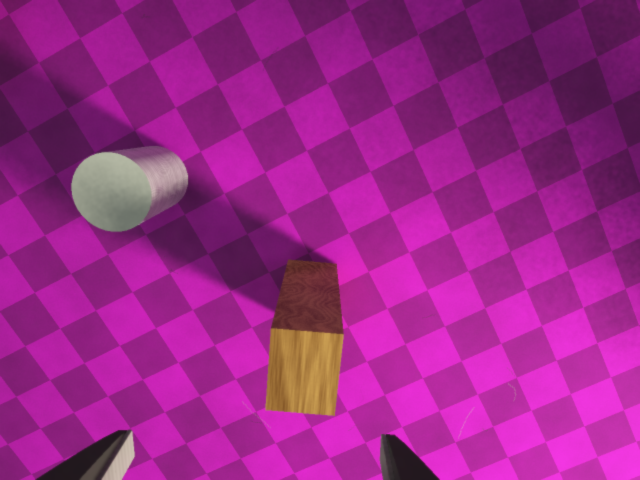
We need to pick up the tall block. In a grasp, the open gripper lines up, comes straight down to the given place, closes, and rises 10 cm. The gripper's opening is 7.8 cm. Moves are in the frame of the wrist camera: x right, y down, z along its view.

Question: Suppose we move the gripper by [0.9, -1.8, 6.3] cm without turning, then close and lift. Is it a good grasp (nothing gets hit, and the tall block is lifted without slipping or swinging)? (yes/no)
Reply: yes
